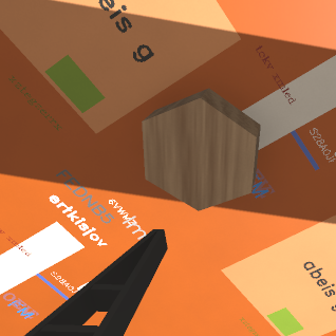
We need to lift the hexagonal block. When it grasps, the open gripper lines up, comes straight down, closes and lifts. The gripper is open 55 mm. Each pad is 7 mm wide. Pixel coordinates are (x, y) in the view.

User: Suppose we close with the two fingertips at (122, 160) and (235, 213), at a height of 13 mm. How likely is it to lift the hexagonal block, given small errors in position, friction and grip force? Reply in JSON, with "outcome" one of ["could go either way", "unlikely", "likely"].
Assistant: {"outcome": "could go either way"}
